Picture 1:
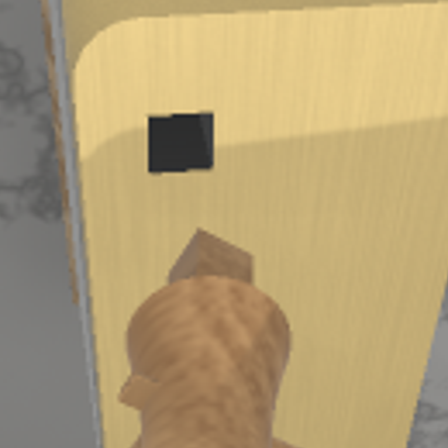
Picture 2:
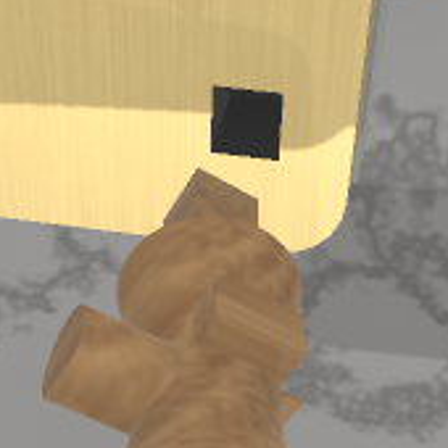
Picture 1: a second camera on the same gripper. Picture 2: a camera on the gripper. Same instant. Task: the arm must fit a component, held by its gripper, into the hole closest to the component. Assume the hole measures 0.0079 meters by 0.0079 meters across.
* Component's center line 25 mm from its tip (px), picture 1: [206, 420]

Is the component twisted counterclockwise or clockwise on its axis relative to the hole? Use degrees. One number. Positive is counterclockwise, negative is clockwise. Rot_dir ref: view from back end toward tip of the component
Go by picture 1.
-29.2

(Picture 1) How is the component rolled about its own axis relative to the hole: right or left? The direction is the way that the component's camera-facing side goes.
Right

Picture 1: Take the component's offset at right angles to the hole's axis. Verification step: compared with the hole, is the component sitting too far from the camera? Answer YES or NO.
YES

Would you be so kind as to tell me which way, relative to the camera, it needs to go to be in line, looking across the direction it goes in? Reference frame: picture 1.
Toward the camera
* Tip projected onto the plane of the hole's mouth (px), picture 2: [241, 112]
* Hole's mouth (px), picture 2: [246, 123]
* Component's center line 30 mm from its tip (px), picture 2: [207, 417]

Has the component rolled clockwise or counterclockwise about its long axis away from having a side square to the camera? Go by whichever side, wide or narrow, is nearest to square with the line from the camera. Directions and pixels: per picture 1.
Clockwise
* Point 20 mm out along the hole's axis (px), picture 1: [205, 253]
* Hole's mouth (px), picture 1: [180, 143]

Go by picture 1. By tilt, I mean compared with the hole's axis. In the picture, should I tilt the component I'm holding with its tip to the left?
Yes

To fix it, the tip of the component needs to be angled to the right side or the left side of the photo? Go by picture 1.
It needs to be angled to the left side.
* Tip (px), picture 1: [210, 262]
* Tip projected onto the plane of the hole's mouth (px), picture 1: [185, 152]

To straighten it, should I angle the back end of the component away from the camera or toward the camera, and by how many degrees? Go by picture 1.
Away from the camera, 5.3 degrees

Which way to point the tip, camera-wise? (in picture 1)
Toward the camera.
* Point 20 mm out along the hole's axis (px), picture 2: [215, 219]

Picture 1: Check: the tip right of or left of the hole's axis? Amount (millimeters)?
Right, 0.3 mm

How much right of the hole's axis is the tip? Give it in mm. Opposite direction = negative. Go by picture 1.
+0.3
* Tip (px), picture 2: [210, 207]
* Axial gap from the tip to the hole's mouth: 20.0 mm
